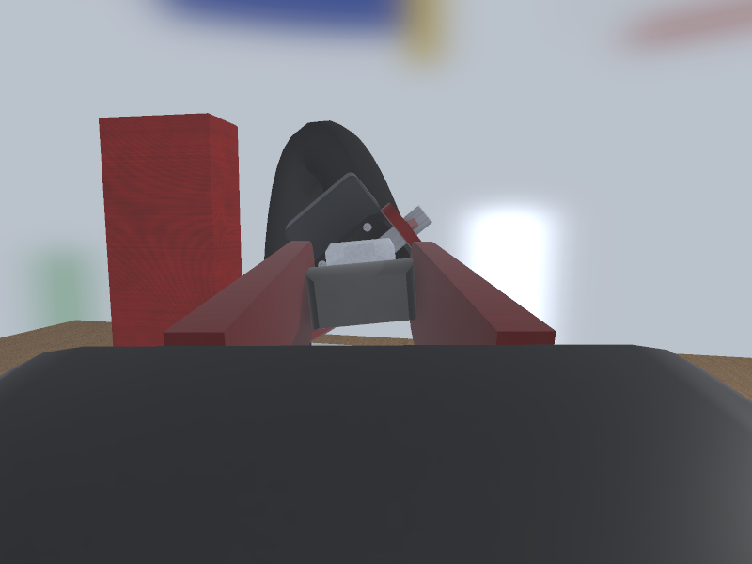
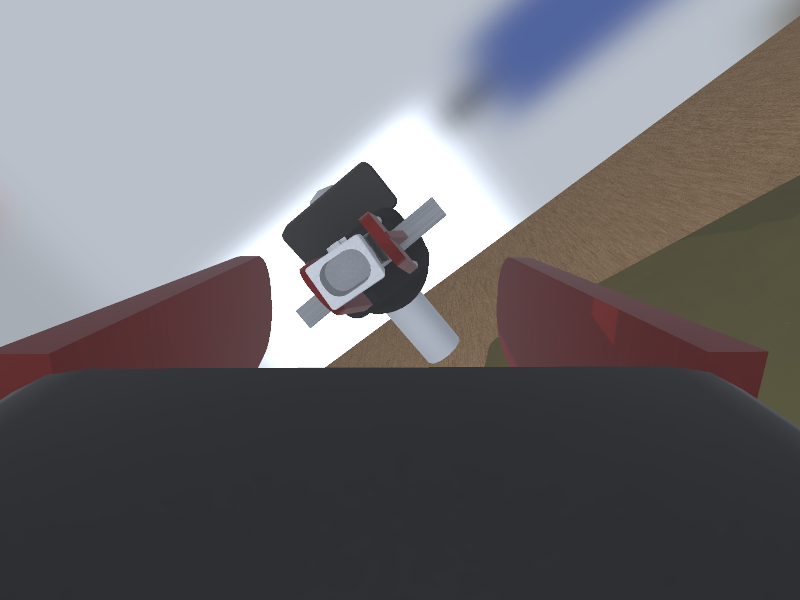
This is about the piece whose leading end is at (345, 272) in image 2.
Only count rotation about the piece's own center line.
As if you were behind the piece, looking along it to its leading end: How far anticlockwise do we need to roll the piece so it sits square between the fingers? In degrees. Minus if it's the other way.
-6

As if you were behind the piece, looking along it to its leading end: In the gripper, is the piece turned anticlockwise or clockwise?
Anticlockwise
